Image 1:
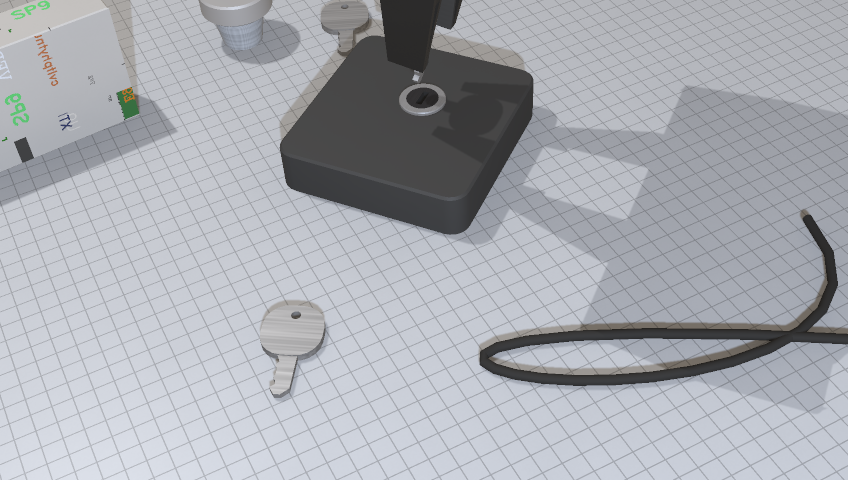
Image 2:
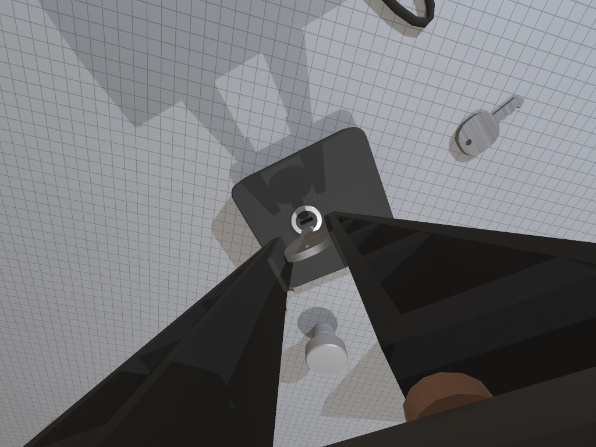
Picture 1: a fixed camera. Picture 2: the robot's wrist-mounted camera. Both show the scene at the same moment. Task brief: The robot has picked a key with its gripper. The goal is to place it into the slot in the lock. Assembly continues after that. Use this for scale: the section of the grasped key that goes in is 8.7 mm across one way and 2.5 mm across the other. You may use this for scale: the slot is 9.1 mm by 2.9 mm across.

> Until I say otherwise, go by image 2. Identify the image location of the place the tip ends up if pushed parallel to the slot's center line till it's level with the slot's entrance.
(307, 223)
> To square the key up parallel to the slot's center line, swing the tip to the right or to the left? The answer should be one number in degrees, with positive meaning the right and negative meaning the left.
-2.1
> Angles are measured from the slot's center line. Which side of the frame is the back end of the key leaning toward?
Left
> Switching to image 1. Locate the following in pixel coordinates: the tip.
(417, 80)
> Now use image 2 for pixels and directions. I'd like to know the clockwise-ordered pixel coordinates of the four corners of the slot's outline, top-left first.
(299, 221), (311, 216), (313, 220), (301, 225)
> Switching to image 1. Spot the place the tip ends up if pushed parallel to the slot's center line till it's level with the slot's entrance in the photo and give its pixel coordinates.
(418, 96)
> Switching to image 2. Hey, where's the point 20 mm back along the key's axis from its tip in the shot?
(308, 237)
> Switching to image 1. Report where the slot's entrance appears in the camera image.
(422, 97)
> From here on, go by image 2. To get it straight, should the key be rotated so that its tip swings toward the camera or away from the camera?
Toward the camera
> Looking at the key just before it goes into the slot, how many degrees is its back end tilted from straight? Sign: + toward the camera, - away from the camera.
+8.0°
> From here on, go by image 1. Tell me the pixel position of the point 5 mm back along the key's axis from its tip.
(418, 72)
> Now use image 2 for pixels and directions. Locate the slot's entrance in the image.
(306, 220)
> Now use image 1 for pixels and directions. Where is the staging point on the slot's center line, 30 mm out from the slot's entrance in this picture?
(419, 43)
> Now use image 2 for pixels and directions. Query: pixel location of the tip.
(308, 228)
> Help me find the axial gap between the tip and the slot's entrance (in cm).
0.91 cm
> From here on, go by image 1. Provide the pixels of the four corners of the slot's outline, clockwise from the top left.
(423, 91), (429, 92), (421, 104), (415, 103)
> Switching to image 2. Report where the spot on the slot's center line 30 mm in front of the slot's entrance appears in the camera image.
(308, 240)
